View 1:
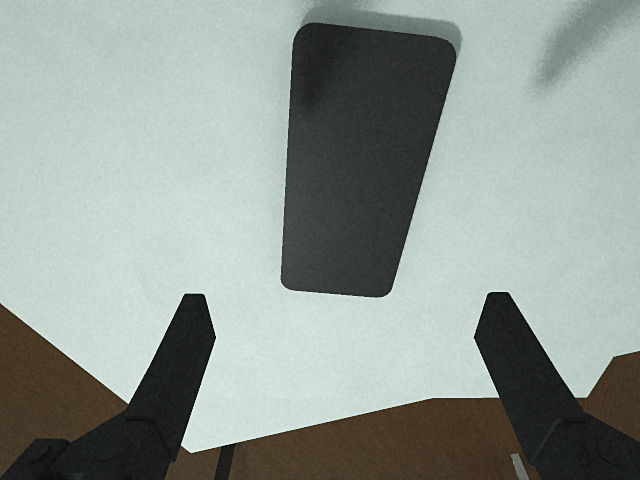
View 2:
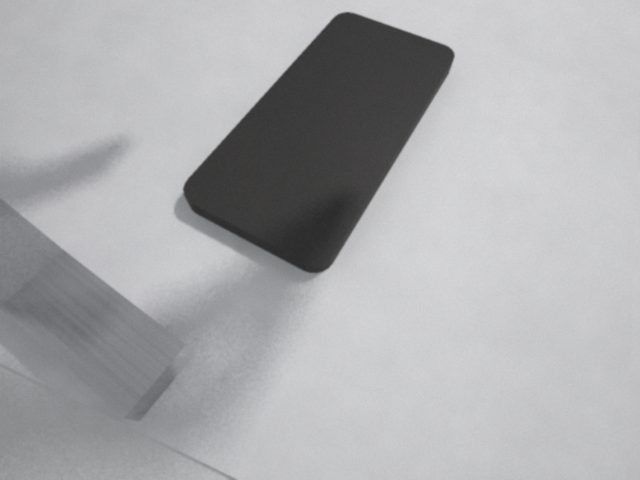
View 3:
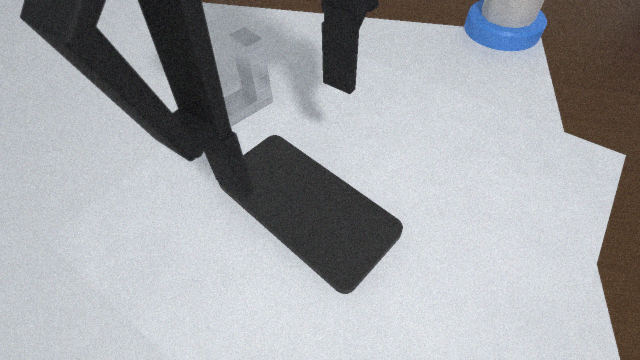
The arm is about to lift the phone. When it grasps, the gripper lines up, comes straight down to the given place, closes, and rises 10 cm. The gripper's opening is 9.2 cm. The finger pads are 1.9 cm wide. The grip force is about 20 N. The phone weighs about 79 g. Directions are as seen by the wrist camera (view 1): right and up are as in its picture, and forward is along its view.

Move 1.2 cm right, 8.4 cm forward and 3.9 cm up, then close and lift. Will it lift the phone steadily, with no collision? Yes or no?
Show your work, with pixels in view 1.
Open fingertips: (275, 217) and (435, 216)
Their height above the table: 0.6 cm
Way in: clear.
The fingers overlap it by 0.3 cm from their tips.
Width at the pads: 7.4 cm
Once gripped, the pads press on it about 5° from head-on.
Weight: about 79 g
Center of mass: (351, 187), 1.8 cm horizontally from the middle of where it's gripped
The pads can hold that.
Answer: Yes

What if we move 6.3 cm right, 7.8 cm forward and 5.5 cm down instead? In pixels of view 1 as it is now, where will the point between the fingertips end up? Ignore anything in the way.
(447, 385)

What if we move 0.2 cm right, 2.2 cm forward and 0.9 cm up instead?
(345, 281)

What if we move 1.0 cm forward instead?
(342, 310)

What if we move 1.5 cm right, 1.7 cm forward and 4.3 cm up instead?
(379, 196)

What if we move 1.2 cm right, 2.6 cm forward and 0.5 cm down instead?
(368, 314)

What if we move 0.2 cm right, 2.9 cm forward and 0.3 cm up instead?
(344, 295)

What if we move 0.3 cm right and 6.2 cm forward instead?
(341, 290)

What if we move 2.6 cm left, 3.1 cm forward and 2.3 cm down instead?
(278, 353)
